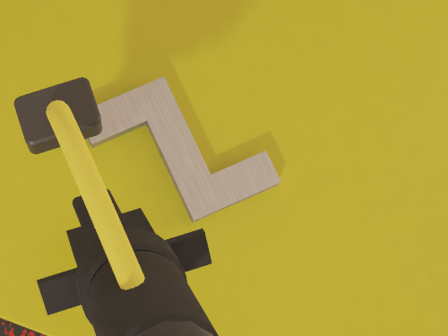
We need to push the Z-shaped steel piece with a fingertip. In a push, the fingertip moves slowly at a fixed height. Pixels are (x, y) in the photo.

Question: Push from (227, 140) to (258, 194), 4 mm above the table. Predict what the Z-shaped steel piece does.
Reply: It slides, and turns clockwise by about 15° (seen from above).
